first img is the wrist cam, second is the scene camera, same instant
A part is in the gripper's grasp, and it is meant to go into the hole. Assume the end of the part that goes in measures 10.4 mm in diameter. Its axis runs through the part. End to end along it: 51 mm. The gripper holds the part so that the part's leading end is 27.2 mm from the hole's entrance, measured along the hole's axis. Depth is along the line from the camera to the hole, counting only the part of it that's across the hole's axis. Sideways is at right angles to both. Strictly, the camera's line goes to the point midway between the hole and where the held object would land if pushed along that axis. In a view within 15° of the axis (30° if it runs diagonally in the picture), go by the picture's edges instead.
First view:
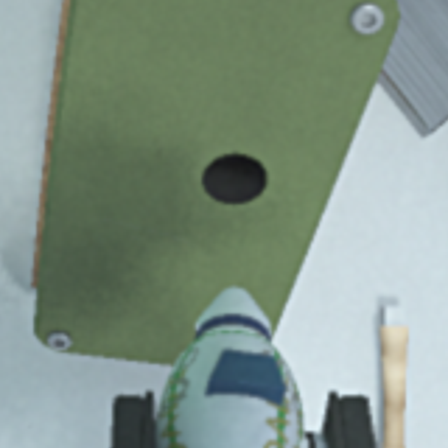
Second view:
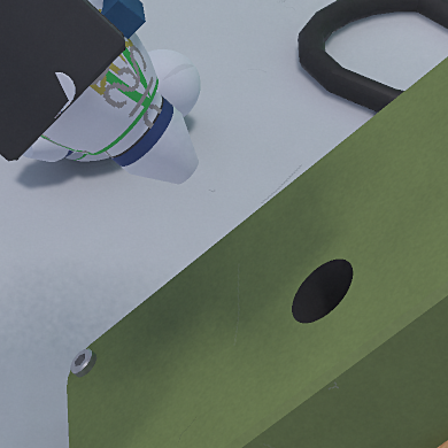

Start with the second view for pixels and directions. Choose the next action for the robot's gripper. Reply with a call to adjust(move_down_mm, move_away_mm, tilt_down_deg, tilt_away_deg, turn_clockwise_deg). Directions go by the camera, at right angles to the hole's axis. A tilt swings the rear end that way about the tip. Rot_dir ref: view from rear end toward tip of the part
adjust(-0.2, -1.2, -1, -4, 0)
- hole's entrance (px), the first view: (234, 179)
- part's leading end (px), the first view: (234, 297)
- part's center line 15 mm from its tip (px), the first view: (231, 380)
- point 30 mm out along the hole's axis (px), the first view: (243, 310)
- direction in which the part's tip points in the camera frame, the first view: [0.05, -0.82, 0.57]
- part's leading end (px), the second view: (187, 171)
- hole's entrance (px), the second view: (322, 290)
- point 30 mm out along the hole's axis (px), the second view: (176, 159)
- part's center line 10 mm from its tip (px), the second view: (132, 123)
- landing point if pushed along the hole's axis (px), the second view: (317, 289)
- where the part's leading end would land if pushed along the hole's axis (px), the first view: (228, 181)
